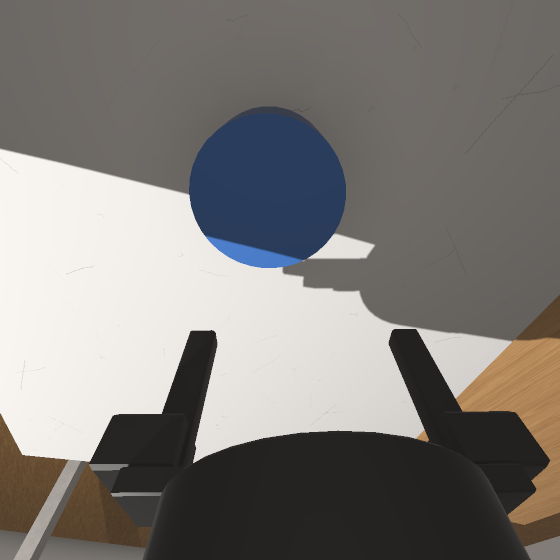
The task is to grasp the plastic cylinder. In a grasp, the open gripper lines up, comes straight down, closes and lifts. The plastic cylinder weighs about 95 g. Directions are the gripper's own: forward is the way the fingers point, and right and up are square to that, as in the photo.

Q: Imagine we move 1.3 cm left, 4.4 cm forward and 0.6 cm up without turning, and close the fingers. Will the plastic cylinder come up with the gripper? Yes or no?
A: No

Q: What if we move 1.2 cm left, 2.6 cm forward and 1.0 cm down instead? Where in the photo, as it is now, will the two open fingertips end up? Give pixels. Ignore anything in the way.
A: [204, 311] and [344, 310]
